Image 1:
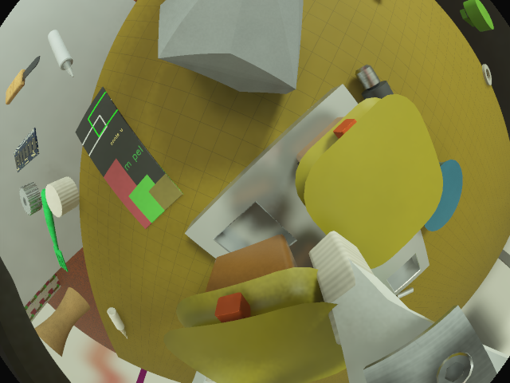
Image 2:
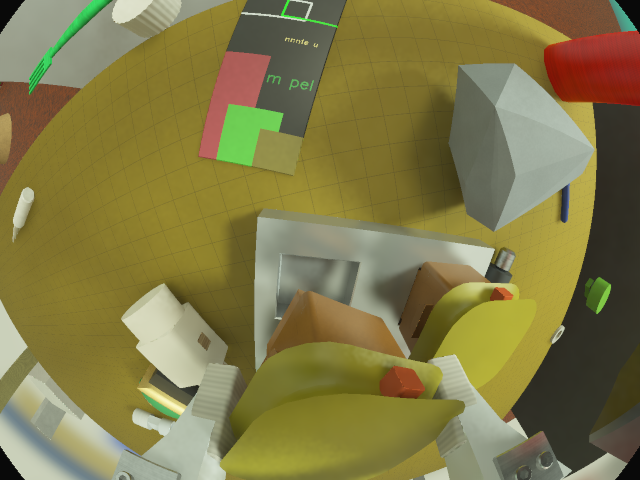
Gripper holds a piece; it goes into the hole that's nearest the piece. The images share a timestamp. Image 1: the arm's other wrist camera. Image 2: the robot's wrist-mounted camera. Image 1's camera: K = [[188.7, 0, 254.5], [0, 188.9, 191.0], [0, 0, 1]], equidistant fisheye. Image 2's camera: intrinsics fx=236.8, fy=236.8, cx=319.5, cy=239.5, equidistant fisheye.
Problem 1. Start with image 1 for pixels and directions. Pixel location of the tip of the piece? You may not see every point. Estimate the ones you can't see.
(264, 265)

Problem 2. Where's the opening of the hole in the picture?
(255, 240)

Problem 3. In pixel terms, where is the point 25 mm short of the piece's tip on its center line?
(267, 298)

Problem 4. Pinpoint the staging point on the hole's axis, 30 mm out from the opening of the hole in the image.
(255, 276)

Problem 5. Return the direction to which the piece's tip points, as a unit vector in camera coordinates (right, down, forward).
[0.01, -0.24, 0.97]

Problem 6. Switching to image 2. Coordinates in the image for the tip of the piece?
(314, 328)

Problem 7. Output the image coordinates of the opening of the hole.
(315, 292)

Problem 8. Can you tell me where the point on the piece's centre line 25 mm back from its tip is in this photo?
(323, 372)

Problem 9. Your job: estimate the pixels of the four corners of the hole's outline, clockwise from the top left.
(280, 254), (360, 263), (344, 323), (275, 318)

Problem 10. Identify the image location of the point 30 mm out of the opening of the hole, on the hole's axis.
(319, 338)

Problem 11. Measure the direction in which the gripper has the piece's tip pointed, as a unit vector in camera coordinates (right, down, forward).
[-0.13, -0.29, 0.95]

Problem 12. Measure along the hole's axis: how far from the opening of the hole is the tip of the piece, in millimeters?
16.6 mm

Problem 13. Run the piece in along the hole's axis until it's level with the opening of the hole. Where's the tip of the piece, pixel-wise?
(313, 305)

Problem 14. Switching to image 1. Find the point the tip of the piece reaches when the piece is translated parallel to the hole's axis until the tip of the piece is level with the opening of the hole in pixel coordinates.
(263, 247)

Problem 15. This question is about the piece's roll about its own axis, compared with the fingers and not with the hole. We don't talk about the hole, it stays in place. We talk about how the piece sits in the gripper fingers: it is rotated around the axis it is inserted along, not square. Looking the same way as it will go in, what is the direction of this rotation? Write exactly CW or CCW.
CW

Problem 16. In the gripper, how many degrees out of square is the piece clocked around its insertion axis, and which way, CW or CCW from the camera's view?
30° CW

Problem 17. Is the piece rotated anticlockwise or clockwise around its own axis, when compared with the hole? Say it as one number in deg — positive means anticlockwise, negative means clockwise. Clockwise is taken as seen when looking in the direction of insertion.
-20

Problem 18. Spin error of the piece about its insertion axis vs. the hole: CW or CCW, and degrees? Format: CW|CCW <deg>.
CW 20

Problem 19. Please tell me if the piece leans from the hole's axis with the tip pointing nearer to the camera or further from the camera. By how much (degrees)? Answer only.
5° further

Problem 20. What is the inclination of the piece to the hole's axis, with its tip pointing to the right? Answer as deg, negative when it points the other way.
0

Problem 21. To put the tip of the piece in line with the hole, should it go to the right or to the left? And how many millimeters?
5.0 mm left

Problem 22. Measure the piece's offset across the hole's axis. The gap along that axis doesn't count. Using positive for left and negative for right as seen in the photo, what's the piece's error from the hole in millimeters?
-5.0 mm

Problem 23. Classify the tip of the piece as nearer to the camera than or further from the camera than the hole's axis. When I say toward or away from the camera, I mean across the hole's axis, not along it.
further

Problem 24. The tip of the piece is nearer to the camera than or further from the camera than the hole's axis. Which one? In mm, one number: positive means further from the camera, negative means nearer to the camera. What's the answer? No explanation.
5.6

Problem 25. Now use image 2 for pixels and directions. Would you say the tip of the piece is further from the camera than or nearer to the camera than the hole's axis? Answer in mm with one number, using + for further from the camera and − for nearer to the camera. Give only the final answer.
7.4
